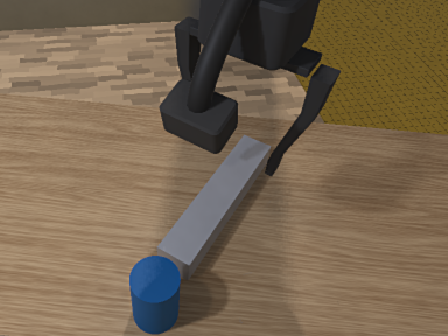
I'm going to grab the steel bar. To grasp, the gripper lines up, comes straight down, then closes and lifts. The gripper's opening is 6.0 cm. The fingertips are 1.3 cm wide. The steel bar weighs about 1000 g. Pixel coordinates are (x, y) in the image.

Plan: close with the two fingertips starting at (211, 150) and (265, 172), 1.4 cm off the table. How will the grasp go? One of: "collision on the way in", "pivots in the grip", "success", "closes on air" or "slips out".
pivots in the grip
